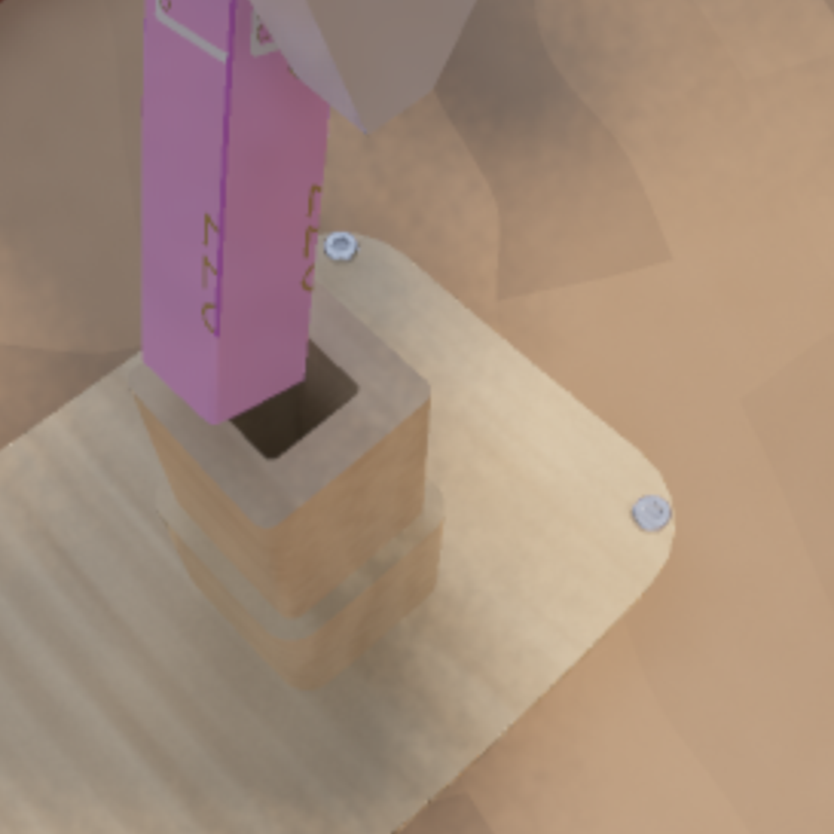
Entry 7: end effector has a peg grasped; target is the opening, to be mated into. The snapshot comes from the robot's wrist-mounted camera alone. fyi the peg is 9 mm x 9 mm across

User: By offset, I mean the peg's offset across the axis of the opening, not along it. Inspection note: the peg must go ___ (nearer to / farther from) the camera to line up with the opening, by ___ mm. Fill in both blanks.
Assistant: Nearer to, 1.2 mm

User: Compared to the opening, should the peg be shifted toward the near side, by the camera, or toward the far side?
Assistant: Toward the near side, 1.2 mm.

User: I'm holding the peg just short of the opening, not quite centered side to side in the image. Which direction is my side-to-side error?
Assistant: Leftward.

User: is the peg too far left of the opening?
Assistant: yes

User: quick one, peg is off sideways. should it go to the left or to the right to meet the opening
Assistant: to the right

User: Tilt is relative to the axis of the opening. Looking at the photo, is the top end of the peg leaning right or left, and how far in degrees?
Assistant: Right, 11°

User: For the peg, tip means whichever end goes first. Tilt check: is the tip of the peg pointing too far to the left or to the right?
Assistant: left

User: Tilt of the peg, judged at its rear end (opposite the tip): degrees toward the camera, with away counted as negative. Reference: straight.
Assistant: -18°

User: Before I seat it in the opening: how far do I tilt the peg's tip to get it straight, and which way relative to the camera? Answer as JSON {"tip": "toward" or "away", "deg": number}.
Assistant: {"tip": "away", "deg": 18}
